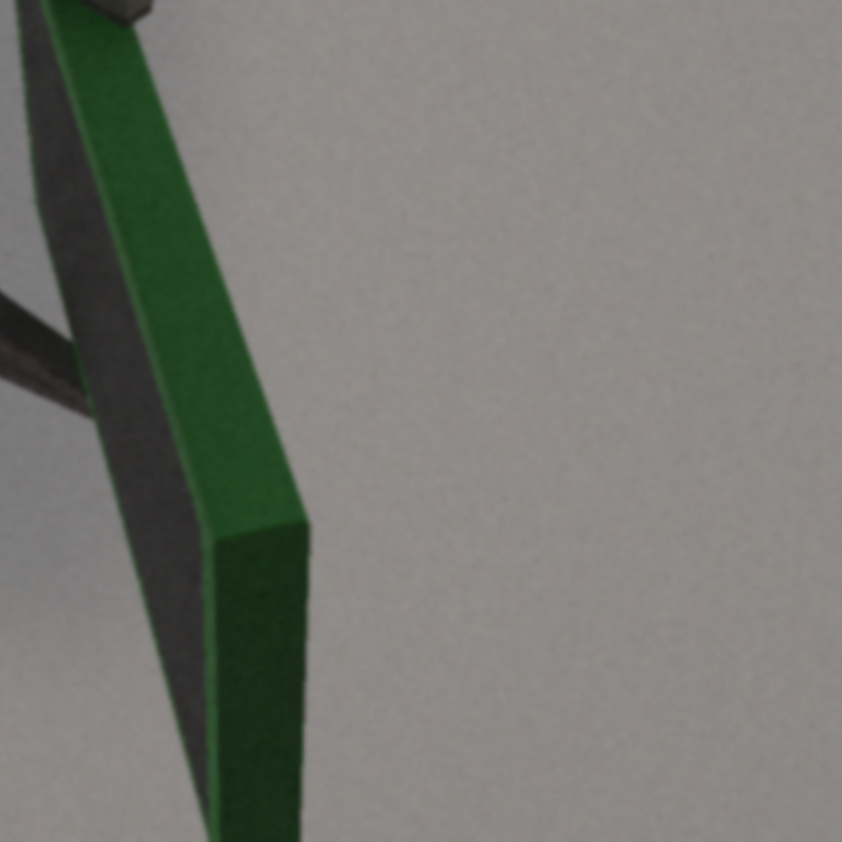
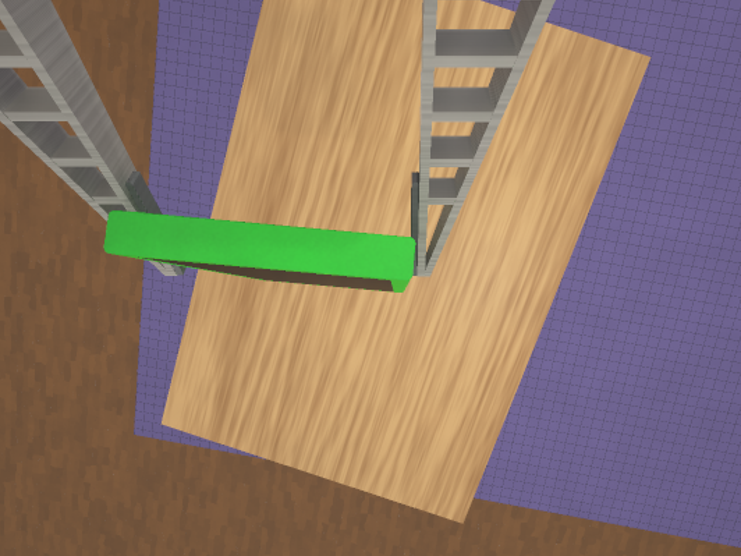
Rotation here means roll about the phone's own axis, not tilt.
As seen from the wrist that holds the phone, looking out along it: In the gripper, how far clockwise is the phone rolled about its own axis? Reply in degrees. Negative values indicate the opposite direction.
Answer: 5
